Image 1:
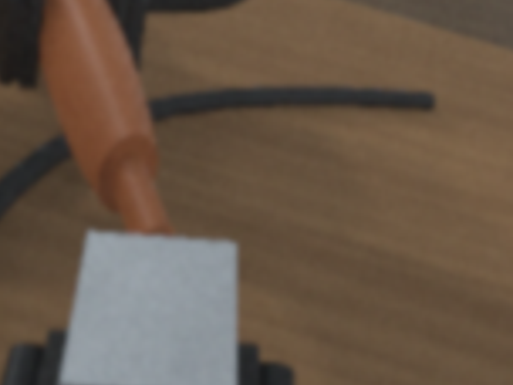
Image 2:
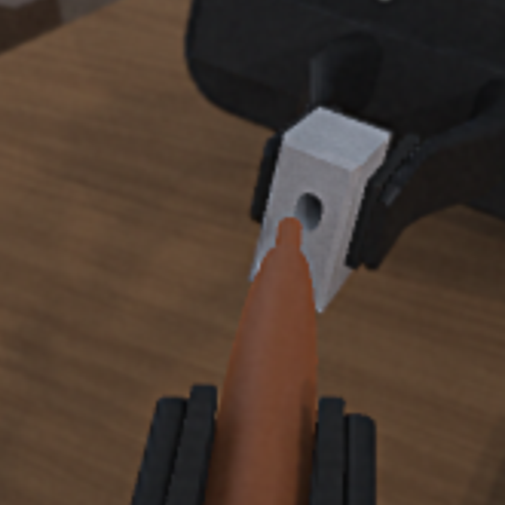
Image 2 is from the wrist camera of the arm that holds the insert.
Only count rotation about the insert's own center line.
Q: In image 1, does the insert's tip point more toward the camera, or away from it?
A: toward
